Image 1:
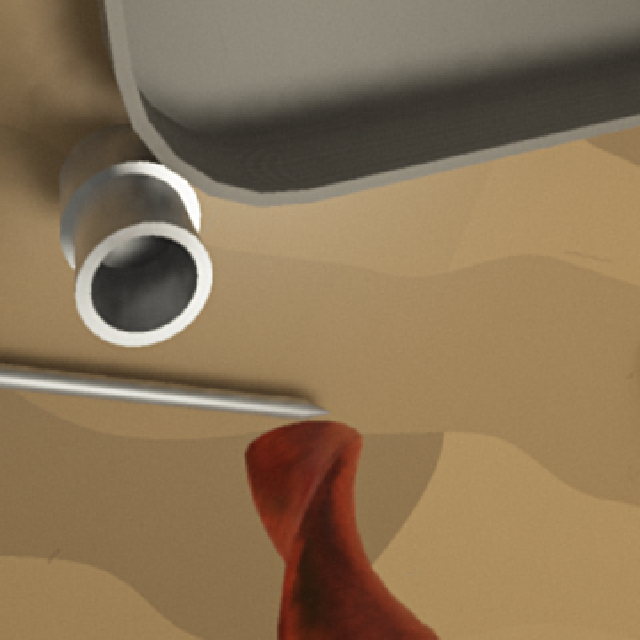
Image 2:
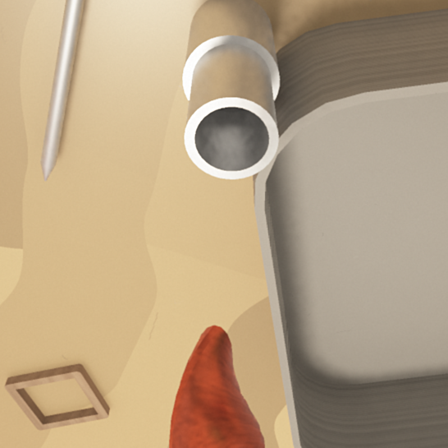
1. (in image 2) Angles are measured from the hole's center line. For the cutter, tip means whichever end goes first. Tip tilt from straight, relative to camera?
6° away from the camera.

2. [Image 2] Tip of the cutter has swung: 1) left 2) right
1

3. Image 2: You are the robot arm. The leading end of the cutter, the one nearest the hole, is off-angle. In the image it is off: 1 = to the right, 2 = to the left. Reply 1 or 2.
2

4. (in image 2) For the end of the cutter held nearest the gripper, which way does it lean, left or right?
right

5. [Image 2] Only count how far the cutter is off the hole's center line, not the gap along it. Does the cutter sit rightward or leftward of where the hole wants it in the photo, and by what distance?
Leftward, 3 mm

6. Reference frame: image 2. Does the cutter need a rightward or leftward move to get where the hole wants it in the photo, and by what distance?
Rightward, 3 mm

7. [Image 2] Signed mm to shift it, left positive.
-3 mm

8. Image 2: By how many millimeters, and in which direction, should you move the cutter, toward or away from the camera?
13 mm toward the camera

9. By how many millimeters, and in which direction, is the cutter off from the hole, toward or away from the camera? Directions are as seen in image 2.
13 mm away from the camera
